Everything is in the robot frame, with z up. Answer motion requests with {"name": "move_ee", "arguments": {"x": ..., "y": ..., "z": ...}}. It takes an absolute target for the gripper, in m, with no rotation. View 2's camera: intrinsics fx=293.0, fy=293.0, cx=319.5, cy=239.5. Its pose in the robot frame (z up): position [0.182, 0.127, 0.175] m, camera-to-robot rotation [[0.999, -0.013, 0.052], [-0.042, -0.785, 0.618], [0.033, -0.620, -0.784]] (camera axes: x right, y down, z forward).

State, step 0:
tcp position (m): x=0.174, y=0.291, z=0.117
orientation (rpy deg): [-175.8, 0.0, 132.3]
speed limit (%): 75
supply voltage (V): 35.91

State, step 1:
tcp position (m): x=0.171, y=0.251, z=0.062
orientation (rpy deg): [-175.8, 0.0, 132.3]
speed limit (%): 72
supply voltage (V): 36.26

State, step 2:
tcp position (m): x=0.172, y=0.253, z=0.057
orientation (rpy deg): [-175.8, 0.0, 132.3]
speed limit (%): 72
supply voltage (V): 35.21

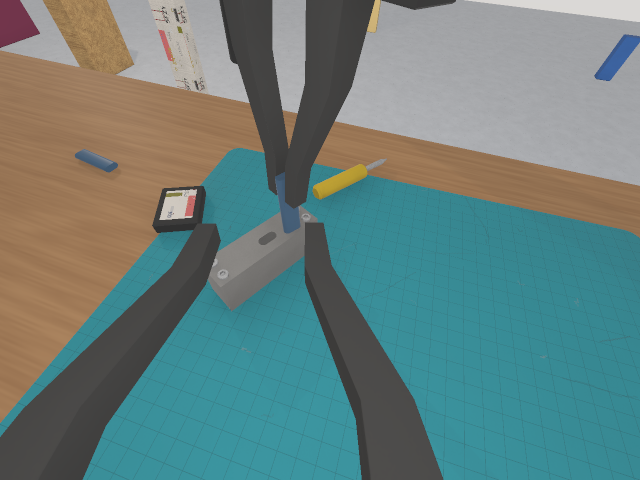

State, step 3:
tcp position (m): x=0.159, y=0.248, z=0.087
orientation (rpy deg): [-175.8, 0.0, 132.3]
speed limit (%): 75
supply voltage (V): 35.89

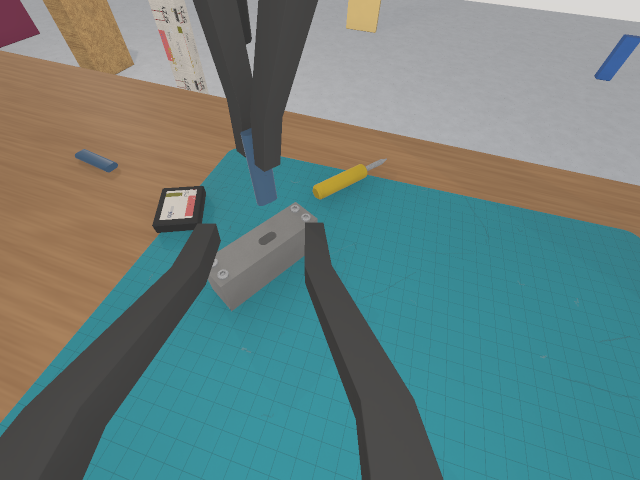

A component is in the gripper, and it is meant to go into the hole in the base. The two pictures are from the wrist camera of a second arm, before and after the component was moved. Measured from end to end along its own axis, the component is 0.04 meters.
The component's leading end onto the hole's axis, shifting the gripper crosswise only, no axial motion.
{"name": "move_ee", "arguments": {"x": 0.156, "y": 0.245, "z": 0.087}}
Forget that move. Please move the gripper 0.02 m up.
{"name": "move_ee", "arguments": {"x": 0.159, "y": 0.248, "z": 0.107}}
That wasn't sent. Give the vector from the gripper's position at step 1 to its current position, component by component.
x=-0.012, y=-0.003, z=0.025
